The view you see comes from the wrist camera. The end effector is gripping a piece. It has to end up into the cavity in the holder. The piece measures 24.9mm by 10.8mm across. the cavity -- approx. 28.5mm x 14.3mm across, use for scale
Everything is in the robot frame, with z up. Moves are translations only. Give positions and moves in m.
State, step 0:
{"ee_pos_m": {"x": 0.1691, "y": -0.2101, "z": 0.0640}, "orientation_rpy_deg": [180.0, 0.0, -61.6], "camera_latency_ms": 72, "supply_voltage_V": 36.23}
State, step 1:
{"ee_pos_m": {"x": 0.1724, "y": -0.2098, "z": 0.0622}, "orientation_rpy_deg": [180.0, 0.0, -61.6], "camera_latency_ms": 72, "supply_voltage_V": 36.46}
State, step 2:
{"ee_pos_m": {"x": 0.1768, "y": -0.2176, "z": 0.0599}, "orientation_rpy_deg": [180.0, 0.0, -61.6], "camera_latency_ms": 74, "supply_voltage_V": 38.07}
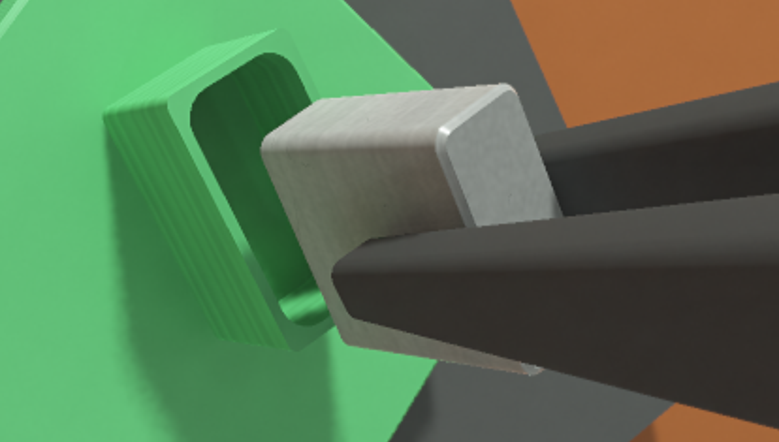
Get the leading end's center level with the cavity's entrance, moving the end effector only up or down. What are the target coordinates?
{"x": 0.1768, "y": -0.2176, "z": 0.0548}

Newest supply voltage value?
38.07 V

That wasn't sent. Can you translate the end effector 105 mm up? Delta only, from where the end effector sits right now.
{"x": 0.0000, "y": 0.0000, "z": 0.1050}

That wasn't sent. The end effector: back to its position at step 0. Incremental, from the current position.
{"x": -0.0077, "y": 0.0075, "z": 0.0041}
